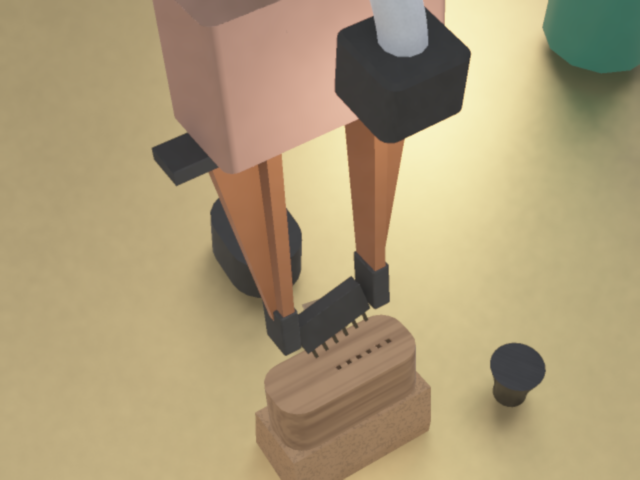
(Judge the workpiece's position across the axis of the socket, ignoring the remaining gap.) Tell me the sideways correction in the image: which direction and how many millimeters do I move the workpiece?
Right, 9 mm
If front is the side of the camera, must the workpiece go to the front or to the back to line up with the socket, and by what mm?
To the back, 8 mm.
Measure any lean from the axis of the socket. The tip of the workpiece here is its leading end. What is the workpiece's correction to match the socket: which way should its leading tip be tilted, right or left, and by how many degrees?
Left, 13 degrees
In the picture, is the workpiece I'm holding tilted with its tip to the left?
No
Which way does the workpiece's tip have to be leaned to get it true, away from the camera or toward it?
Toward
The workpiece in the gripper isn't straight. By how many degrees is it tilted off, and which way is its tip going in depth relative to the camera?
7°, tip away from the camera
